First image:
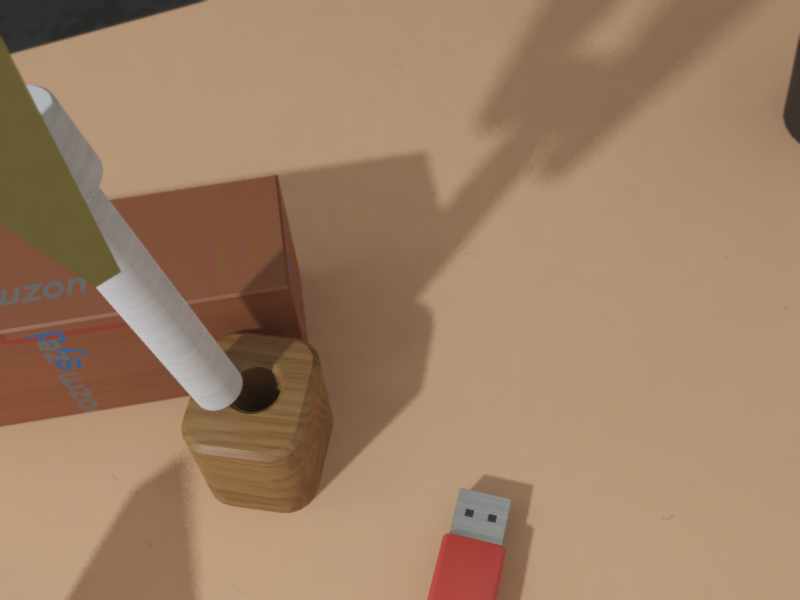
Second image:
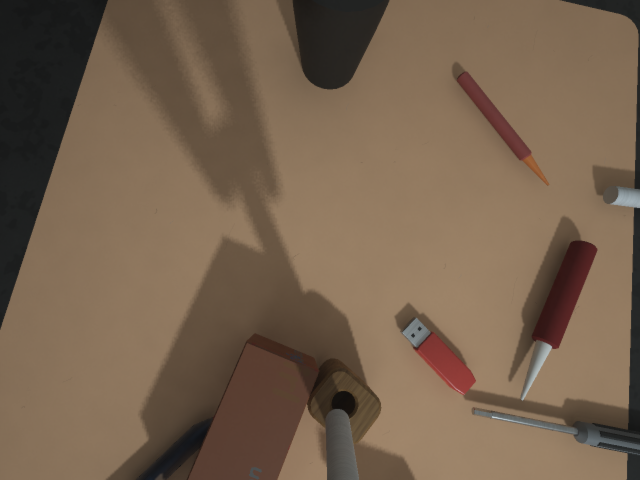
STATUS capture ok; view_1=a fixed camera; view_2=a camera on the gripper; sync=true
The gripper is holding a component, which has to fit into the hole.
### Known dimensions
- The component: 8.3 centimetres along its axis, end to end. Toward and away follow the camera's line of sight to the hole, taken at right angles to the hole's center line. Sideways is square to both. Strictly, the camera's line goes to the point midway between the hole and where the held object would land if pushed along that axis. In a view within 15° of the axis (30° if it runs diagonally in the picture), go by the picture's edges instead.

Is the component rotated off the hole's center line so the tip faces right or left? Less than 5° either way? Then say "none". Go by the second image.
Right
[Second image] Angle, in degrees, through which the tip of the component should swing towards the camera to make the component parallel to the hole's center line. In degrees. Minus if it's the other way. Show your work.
Tip at [337, 420]
30 mm back along its center line: [341, 460]
If it were straight, that would be at [347, 446]
The difference has a component of 9.6 px farther from the camera
At about 2.75 px/mm, that's 9.6 / 2.75 = 3.5 mm
Its tail end leans asin(3.5 / 30) = 7° that way, so its tip points closer to the camera
So: -7
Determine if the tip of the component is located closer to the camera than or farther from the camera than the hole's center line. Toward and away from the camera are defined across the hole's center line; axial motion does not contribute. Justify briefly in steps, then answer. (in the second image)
The second image: tip at [337, 420], hole at [343, 404]
The first image: tip at [218, 387], hole at [254, 386]
Let g be the gap along the axis, d the offset away from the second image's camera, and s the offset to the right in the second image
s ≈ -5.9 mm
In the second image it looks 4.8 mm out along the axis: 0.29 g + 0.95 d + 0.05 s = 4.8
In the first image it looks 2.4 mm out along the axis: 0.54 g - 0.47 d - 0.7 s = 2.4
Solving: g = 1.2 mm, d = 5.0 mm
So: Farther
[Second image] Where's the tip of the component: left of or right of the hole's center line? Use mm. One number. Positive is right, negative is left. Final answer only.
-5.9
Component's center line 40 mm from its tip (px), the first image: [135, 286]
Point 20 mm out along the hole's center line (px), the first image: [236, 337]
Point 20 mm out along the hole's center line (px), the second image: [350, 417]
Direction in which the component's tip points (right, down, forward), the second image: [0.00, 0.00, 1.00]
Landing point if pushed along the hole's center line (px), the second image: [337, 420]
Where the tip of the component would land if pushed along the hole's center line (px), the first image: [219, 390]
